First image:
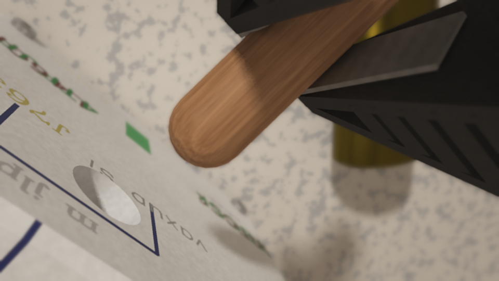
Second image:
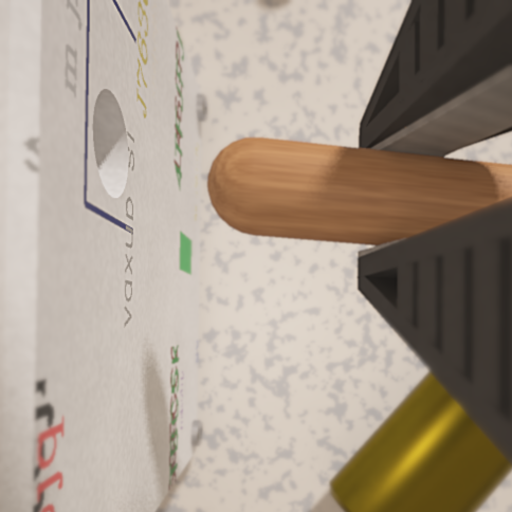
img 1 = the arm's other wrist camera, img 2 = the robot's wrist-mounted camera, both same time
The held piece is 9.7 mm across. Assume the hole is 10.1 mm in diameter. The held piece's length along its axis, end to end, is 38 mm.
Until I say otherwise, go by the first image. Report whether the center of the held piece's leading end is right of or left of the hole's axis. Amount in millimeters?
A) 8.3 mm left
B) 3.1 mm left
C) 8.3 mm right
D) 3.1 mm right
D
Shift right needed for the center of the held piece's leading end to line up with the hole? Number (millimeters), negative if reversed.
-3.1
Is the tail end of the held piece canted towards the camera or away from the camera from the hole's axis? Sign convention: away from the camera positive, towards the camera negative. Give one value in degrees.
1
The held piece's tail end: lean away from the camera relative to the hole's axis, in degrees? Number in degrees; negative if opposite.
1
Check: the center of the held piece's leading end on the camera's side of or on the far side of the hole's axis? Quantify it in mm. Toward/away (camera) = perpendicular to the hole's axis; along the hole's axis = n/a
0.9 mm to the far side
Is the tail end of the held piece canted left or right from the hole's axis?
Right
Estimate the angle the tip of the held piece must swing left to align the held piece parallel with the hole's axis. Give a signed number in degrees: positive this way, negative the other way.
-3
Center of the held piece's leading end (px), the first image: [180, 155]
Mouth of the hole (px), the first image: [108, 194]
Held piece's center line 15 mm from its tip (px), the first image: [269, 70]
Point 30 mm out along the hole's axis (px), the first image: [281, 11]
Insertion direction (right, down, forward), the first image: [-0.69, 0.72, 0.02]
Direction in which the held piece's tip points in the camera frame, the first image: [-0.72, 0.69, 0.00]
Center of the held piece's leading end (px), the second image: [208, 182]
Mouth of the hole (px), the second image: [112, 145]
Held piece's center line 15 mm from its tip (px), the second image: [356, 197]
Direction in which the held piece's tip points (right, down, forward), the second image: [-0.99, -0.06, -0.13]
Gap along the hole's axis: 9.2 mm
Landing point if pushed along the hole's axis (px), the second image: [111, 178]
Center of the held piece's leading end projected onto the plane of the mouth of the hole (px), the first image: [129, 209]
